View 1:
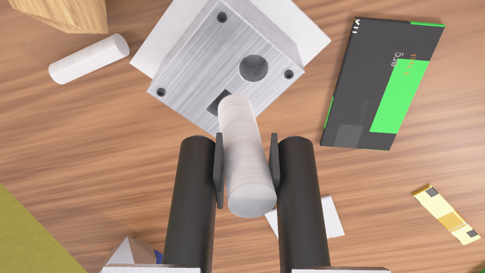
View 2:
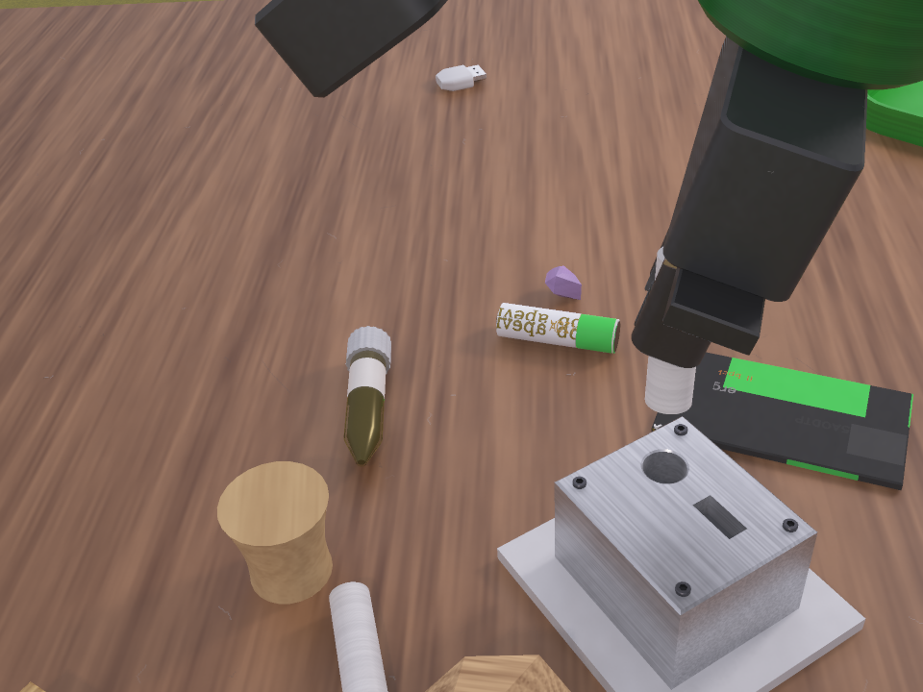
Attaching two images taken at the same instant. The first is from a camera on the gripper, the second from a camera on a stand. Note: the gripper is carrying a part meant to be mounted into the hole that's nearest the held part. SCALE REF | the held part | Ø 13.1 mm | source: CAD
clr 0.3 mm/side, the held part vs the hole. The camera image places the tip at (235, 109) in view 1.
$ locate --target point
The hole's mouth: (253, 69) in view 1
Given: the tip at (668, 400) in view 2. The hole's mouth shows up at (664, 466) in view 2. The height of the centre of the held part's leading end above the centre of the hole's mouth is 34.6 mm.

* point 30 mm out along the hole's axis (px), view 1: (254, 103)
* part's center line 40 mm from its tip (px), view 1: (249, 184)
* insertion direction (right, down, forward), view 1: [0.02, -0.59, 0.81]
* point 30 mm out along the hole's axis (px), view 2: (671, 395)
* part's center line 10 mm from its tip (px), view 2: (671, 371)
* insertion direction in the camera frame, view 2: [0.06, 0.77, 0.64]
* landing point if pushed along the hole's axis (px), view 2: (660, 483)
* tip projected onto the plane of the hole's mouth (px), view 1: (237, 69)
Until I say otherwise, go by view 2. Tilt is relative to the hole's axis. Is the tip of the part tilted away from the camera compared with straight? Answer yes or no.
no
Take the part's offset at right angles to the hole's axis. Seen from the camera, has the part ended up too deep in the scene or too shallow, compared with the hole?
Too shallow
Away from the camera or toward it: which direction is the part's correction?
Away from the camera.
